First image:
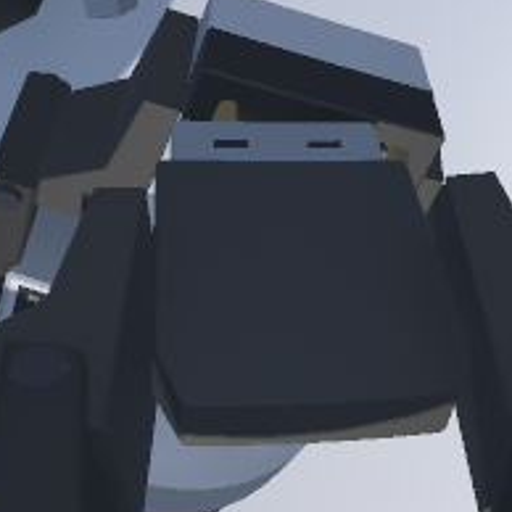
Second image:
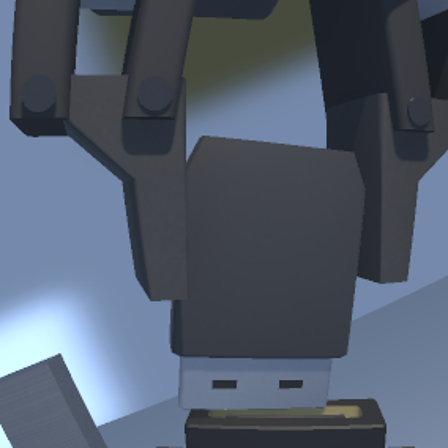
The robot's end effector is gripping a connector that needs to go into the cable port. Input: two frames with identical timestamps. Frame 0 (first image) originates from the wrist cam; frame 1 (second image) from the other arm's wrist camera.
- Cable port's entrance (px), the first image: (312, 140)
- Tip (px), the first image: (273, 134)
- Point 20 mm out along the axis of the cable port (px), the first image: (320, 243)
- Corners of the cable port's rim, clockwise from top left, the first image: (220, 97), (413, 151), (398, 178), (209, 127)
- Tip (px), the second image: (253, 405)
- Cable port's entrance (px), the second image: (285, 412)
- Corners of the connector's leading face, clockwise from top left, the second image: (177, 399), (320, 398), (327, 408), (179, 409)
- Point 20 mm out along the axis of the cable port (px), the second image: (285, 302)
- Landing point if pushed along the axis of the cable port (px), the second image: (253, 411)
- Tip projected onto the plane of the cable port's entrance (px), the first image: (273, 128)
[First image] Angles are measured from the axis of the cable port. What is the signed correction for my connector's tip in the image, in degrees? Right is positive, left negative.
5°
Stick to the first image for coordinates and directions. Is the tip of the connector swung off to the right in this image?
No.
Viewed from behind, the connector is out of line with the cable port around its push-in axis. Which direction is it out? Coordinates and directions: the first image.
Counterclockwise
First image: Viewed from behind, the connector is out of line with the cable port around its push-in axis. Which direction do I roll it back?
Clockwise
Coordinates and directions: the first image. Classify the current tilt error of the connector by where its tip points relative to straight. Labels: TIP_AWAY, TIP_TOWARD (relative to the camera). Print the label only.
TIP_TOWARD
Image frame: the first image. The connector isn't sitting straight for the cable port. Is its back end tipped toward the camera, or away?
Away
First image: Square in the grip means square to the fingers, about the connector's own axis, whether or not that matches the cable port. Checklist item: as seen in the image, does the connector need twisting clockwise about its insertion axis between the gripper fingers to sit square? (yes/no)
No
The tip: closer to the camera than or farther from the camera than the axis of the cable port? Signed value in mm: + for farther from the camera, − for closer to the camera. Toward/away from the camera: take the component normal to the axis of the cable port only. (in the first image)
-2.3
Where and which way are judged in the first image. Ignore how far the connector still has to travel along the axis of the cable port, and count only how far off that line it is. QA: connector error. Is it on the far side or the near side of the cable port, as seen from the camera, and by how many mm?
Near side, 2.3 mm
